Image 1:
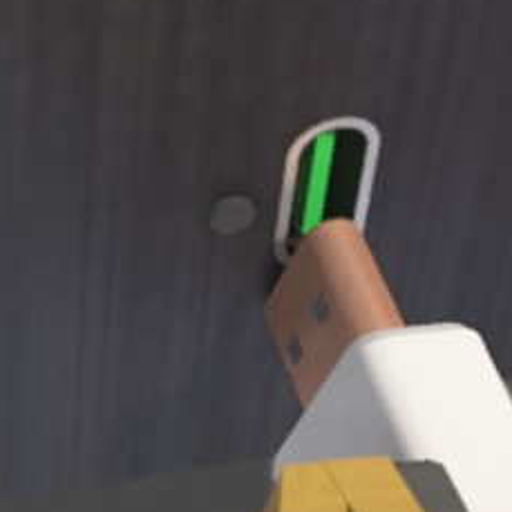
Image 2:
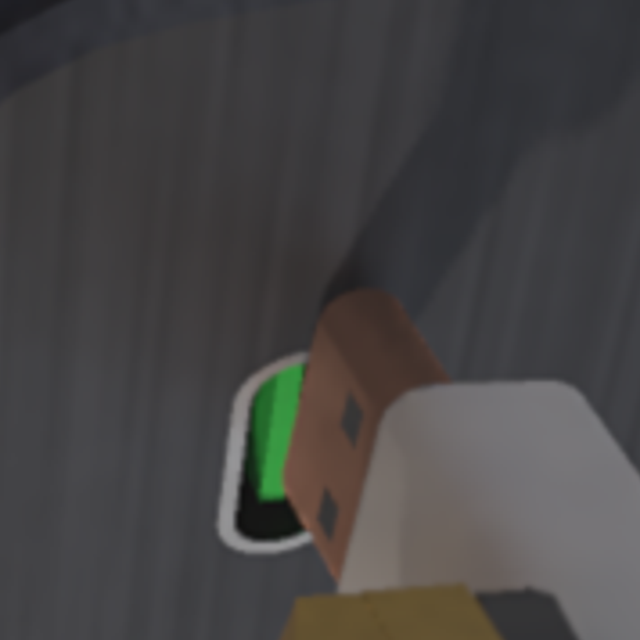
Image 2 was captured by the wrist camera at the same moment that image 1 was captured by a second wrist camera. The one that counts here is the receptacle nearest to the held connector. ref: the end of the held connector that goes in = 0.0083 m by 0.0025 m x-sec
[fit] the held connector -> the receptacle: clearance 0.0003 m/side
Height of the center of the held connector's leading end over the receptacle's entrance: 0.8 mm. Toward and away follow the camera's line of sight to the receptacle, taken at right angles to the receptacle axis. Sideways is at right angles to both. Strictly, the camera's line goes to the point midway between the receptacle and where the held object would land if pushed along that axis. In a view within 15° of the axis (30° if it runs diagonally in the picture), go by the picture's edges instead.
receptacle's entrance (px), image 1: [325, 195]
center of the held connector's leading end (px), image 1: [307, 265]
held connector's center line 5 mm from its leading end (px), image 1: [348, 359]
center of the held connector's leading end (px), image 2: [337, 392]
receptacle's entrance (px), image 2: [290, 453]
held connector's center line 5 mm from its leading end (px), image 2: [406, 504]
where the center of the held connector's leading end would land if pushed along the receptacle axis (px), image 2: [326, 371]
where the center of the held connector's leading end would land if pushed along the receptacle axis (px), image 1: [300, 253]
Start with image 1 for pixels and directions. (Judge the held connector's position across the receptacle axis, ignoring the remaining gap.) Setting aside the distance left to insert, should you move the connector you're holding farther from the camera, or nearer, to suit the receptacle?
Nearer
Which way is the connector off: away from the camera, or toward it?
away
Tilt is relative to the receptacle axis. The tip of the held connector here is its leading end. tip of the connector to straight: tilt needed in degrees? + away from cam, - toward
+9°
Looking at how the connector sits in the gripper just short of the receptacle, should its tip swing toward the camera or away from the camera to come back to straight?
Its tip should swing 9° away from the camera.
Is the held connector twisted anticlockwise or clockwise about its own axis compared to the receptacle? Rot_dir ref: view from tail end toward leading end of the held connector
clockwise
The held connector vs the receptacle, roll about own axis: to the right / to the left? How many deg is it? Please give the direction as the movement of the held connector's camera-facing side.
9° right
